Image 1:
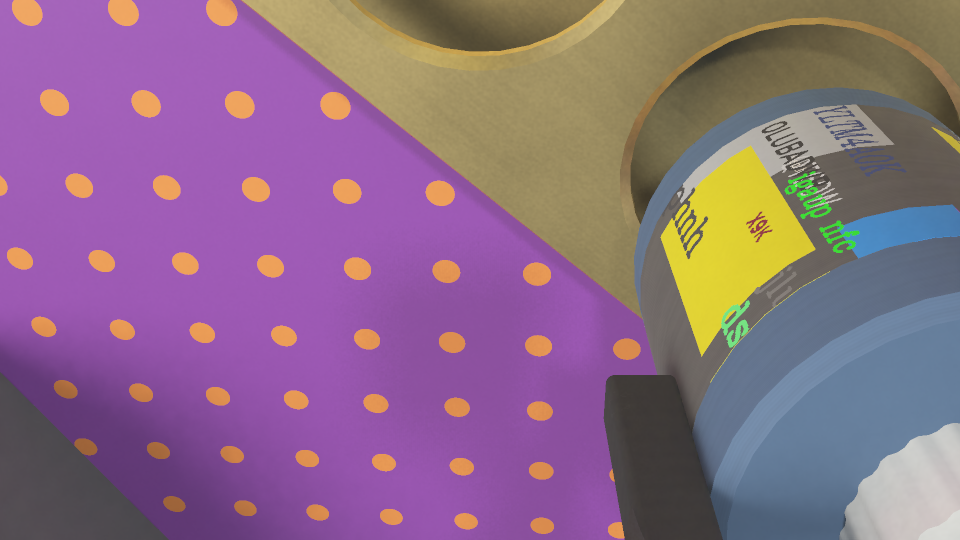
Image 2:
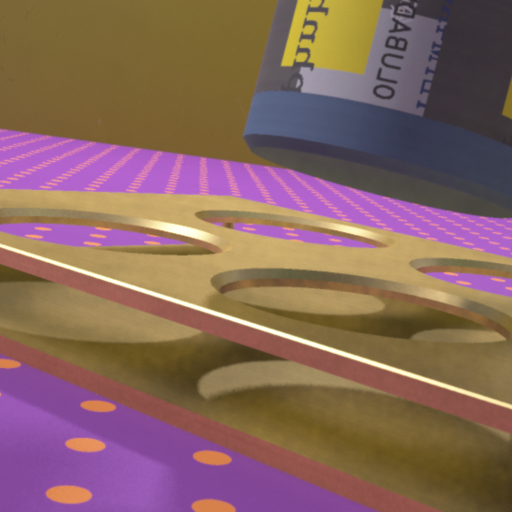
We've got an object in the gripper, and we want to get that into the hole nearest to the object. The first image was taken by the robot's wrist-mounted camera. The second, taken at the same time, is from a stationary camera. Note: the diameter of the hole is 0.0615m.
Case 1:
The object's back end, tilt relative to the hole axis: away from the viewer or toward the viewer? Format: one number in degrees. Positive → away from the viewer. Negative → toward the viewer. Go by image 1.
-5

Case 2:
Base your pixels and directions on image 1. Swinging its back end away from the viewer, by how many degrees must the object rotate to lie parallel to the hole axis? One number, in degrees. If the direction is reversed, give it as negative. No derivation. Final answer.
+5

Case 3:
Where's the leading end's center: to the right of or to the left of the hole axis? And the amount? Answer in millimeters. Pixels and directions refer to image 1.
0.4 mm left
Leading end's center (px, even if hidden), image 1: (807, 252)
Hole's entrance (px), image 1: (793, 182)
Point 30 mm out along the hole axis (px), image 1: (814, 273)
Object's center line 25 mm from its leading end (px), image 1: (851, 326)
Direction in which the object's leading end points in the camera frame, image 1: [0.00, -0.46, 0.89]
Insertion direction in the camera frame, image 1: [0.12, -0.57, 0.81]
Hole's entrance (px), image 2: (365, 300)
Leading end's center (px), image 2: (381, 184)
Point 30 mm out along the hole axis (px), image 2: (388, 158)
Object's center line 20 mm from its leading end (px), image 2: (405, 89)
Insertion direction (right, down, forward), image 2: [-0.14, 0.98, 0.17]
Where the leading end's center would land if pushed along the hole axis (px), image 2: (362, 300)
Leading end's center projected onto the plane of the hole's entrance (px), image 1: (790, 180)
